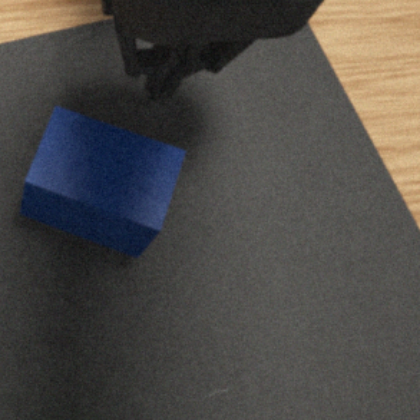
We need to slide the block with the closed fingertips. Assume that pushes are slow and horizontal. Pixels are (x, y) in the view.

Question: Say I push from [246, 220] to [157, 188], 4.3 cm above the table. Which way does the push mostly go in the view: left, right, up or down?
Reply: left

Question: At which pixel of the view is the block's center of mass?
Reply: [98, 184]

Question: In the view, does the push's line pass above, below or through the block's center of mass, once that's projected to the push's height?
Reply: Through it

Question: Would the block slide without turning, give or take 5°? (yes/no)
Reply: yes
